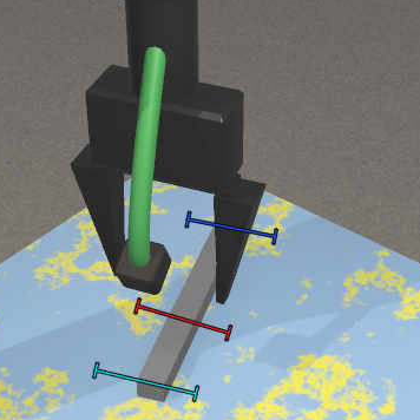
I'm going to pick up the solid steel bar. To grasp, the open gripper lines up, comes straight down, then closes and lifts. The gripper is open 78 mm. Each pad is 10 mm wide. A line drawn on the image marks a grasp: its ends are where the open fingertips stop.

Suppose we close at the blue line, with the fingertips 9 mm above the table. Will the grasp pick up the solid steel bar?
No
